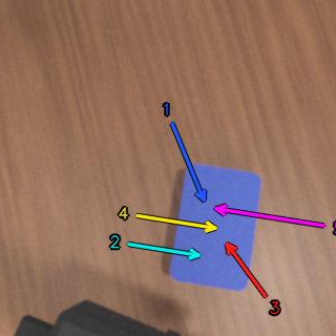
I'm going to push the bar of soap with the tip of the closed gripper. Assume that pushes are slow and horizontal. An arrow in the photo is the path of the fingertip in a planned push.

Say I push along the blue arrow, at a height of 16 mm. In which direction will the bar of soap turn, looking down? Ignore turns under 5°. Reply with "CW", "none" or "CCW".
none
